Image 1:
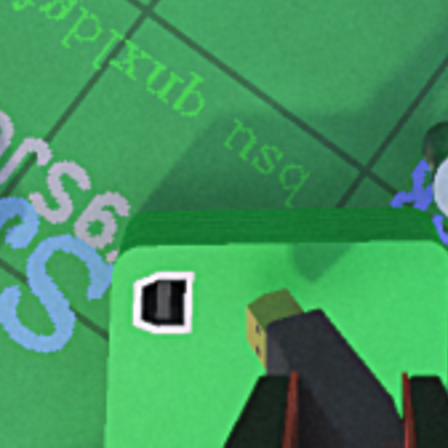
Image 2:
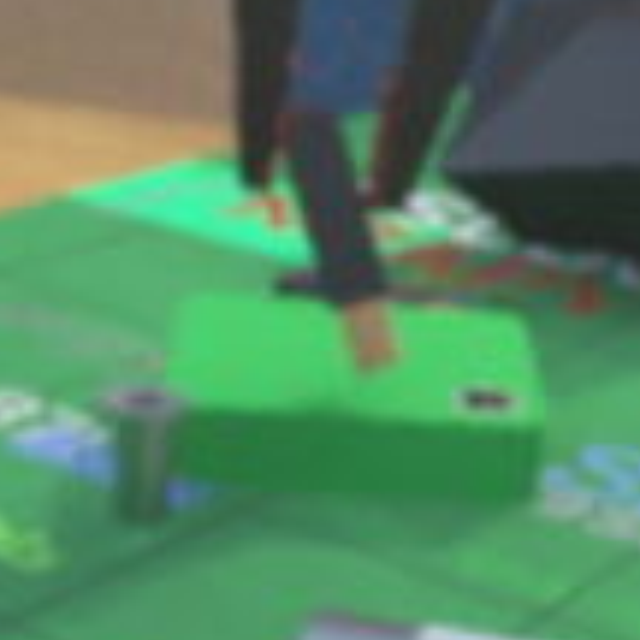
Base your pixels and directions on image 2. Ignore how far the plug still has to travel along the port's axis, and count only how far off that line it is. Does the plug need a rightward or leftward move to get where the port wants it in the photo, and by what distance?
Rightward, 17.7 mm
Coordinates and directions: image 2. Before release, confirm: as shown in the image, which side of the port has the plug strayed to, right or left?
Left
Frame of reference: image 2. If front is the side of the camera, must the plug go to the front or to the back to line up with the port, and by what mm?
To the back, 1.6 mm.
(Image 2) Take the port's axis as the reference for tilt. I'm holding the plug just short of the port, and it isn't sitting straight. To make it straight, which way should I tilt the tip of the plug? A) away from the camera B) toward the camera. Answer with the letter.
B
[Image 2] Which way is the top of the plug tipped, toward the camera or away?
toward
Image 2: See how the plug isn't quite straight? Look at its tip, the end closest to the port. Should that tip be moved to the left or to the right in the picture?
Left
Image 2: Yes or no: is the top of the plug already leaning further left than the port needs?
yes
